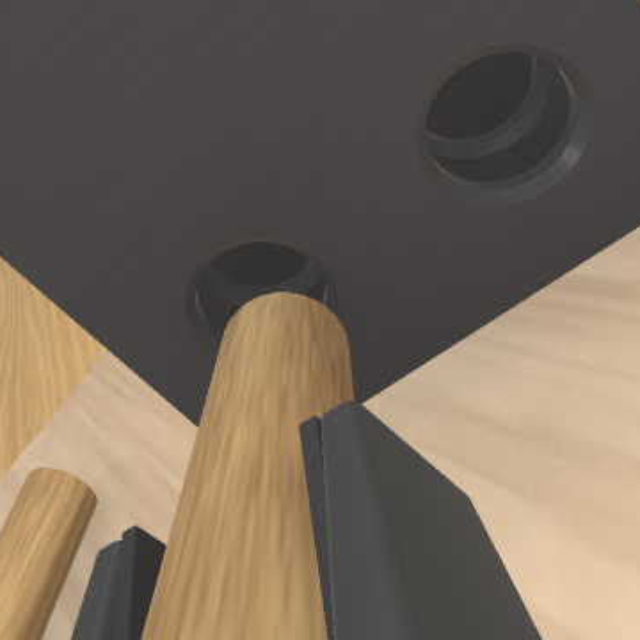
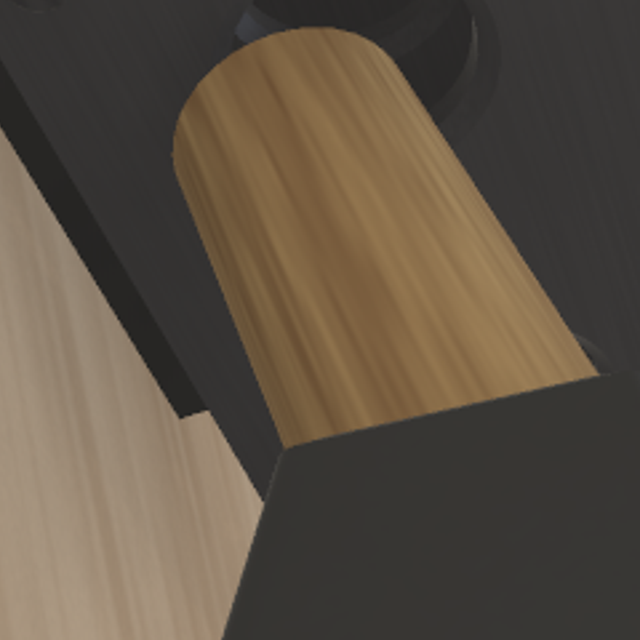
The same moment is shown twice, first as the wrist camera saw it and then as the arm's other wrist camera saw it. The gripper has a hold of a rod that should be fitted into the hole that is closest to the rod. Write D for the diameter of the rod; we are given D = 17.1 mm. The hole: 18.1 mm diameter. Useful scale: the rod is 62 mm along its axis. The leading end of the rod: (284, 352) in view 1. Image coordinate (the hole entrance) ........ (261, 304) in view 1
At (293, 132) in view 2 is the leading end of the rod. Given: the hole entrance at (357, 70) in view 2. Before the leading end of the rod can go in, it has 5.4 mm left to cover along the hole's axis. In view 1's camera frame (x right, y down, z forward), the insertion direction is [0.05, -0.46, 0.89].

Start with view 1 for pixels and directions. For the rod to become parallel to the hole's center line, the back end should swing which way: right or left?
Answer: Right

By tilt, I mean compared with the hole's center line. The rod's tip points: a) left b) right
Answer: b

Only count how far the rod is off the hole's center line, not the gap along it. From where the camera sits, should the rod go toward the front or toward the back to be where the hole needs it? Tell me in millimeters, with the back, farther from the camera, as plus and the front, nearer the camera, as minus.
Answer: -4.3 mm

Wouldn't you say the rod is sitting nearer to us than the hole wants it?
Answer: No

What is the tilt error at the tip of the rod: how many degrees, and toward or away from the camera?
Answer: 13° away from the camera
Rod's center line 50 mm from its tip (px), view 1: (261, 621)
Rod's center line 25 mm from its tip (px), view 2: (425, 386)
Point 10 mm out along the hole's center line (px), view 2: (371, 154)
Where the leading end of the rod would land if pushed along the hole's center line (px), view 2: (289, 88)
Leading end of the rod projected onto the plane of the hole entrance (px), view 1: (283, 329)
